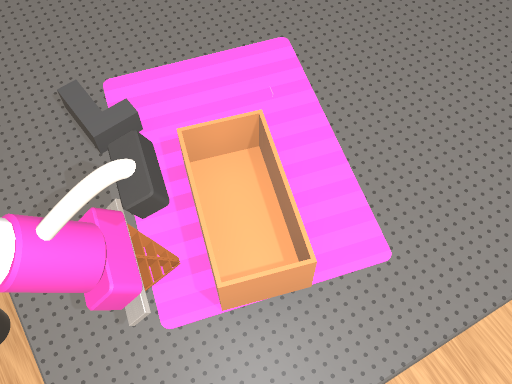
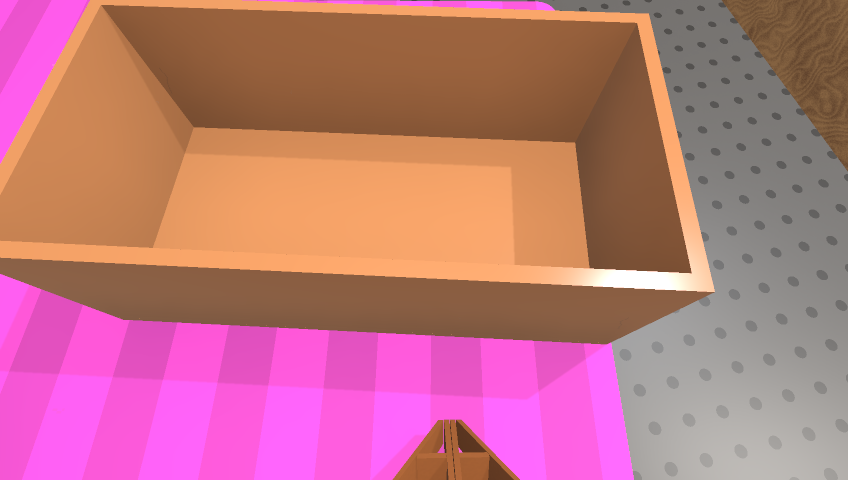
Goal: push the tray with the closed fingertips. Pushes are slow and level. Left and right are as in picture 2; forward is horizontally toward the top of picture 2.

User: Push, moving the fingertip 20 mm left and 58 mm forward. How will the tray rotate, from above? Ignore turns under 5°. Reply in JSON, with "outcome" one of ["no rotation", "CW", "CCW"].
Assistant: {"outcome": "no rotation"}
